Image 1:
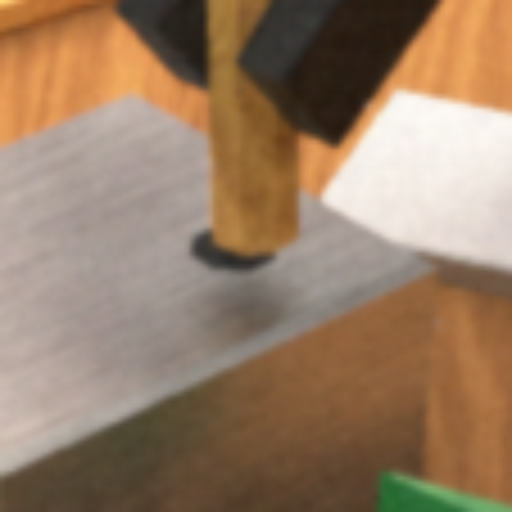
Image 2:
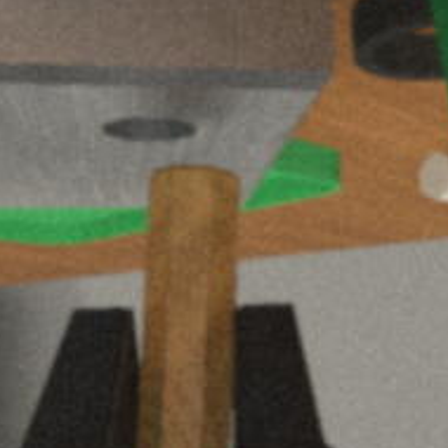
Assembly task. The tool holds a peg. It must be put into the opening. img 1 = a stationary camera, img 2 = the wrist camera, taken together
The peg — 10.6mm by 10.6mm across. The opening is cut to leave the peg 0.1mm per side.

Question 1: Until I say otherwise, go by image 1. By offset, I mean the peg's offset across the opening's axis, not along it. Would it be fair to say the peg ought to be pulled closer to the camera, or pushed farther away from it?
pushed
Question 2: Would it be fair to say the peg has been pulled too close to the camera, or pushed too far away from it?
pulled
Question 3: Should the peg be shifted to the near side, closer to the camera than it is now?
No
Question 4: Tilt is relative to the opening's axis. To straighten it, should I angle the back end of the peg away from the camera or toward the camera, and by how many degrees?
Toward the camera, 3 degrees
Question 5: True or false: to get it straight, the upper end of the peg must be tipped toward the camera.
True
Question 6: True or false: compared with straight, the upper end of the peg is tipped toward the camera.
False
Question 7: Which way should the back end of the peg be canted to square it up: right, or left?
It should be canted right.
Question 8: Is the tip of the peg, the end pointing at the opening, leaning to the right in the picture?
Yes
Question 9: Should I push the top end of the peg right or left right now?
Right
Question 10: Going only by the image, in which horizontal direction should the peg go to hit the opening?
Leftward
